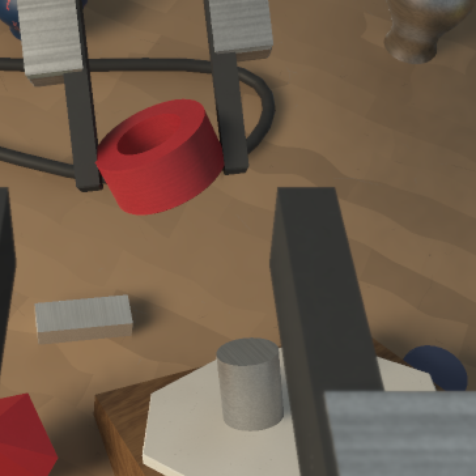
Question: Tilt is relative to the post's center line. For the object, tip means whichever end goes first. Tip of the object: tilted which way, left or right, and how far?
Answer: 17° to the right
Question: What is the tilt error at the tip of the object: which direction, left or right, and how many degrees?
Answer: Right, 17°
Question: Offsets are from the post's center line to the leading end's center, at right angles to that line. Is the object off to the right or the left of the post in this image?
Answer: The left
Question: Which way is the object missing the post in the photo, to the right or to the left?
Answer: It's missing it to the left.
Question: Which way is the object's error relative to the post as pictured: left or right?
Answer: Left
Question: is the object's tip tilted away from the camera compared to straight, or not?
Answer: yes
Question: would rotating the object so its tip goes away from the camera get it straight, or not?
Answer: no
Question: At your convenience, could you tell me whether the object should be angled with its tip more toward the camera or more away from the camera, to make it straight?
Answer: Toward
